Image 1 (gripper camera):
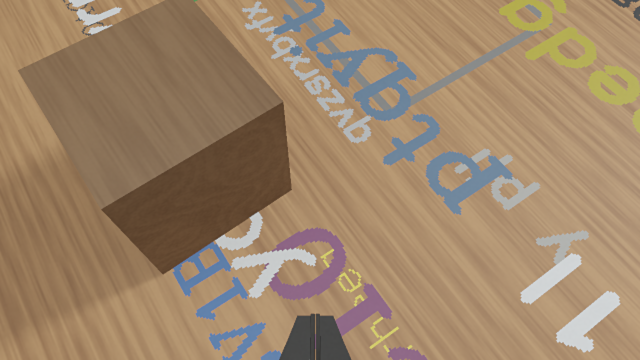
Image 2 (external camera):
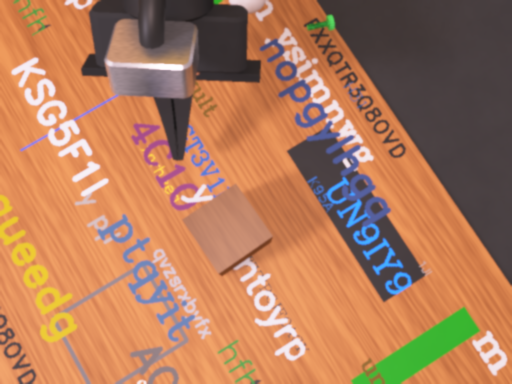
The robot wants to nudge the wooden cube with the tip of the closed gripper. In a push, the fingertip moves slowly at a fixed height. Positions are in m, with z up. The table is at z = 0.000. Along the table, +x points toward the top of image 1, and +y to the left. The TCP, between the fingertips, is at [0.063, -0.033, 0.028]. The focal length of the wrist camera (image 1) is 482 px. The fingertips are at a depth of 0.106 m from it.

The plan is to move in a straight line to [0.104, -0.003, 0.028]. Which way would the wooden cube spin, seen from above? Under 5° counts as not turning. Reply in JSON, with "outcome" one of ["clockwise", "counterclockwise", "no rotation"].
{"outcome": "no rotation"}
